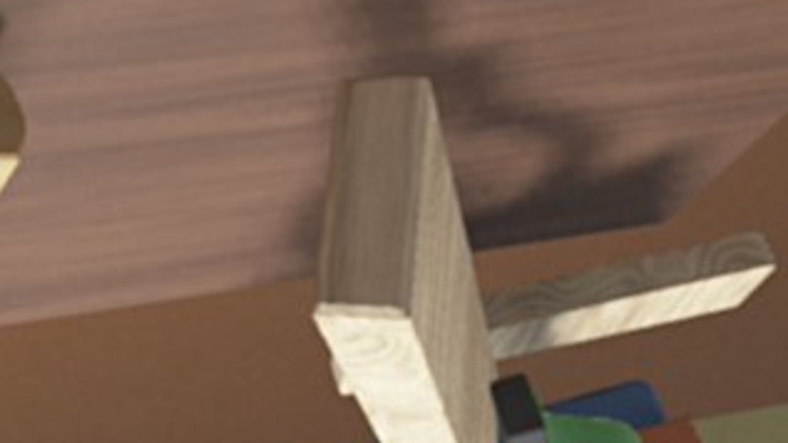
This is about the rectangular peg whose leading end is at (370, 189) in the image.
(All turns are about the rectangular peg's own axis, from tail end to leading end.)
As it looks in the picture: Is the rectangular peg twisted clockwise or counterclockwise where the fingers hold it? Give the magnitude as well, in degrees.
22 deg clockwise
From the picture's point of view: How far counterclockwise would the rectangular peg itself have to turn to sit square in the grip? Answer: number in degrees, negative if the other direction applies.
22
